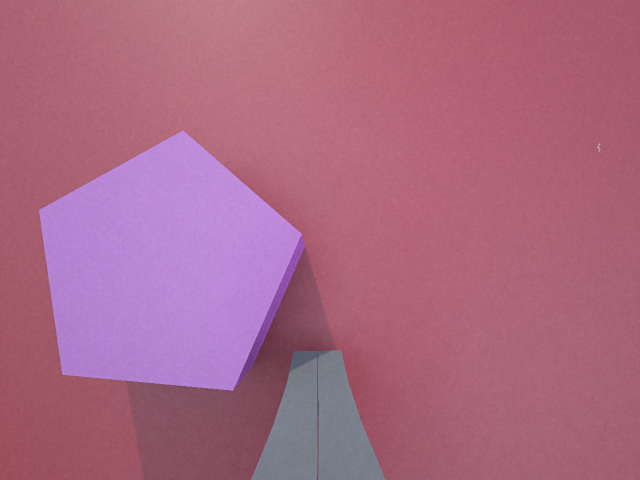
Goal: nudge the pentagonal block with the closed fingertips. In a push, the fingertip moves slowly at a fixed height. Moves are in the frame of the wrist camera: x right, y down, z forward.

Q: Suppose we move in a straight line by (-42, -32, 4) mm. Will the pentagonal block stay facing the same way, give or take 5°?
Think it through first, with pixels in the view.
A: The push goes from (317, 362) to (182, 255).
In the view, it goes mostly left.
The center of mass is at (183, 267). Projected to the push's height, it's at (192, 268).
The push's line passes through the center of mass.
Pushing left, through the center of mass, slides it with almost no turn.
Answer: Yes
